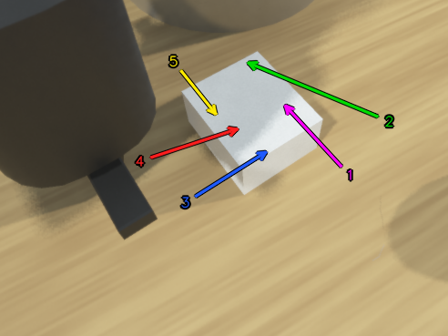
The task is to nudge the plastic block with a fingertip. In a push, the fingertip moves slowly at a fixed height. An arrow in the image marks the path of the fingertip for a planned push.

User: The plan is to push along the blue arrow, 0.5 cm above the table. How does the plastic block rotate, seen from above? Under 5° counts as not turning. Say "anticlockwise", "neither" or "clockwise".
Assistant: anticlockwise
